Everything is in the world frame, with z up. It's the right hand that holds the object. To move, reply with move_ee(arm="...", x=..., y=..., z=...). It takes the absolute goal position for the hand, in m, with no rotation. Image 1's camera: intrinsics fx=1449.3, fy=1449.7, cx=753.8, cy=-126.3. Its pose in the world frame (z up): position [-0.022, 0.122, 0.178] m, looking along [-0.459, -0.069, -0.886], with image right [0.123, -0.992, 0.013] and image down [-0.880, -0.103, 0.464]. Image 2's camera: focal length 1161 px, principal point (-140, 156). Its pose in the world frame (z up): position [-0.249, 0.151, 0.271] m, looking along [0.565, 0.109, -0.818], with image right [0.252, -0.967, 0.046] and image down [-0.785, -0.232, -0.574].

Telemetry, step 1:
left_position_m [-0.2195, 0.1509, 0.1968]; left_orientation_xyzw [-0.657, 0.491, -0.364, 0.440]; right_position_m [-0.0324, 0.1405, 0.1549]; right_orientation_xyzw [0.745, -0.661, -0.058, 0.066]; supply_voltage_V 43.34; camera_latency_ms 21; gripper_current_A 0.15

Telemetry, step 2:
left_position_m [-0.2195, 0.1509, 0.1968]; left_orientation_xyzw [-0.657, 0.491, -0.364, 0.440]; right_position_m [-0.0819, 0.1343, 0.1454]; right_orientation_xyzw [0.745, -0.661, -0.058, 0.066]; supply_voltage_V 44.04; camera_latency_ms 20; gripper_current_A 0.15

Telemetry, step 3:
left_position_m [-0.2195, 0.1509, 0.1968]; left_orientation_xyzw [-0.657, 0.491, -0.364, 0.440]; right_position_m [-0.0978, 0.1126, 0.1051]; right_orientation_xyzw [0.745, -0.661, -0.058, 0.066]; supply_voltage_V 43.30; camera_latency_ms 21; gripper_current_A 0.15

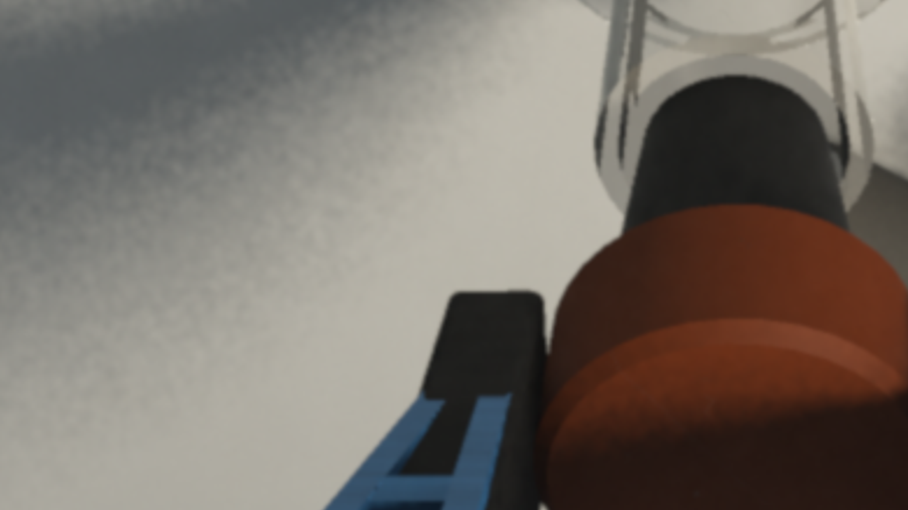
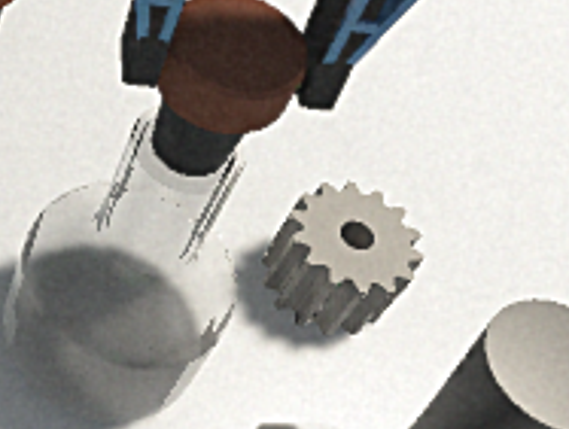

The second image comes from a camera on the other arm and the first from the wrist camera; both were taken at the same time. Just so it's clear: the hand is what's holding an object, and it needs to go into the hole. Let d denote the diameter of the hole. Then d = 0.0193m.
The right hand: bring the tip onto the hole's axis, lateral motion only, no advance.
move_ee(arm="right", x=-0.0980, y=0.1127, z=0.1051)
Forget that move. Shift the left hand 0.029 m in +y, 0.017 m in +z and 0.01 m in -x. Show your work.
Now at [-0.2195, 0.1509, 0.1968]
Move by [-0.0100, 0.0290, 0.0170]
x: -0.2195 - 0.0100 = -0.2295
y: 0.1509 + 0.0290 = 0.1799
z: 0.1968 + 0.0170 = 0.2138
Answer: move_ee(arm="left", x=-0.2295, y=0.1799, z=0.2138)
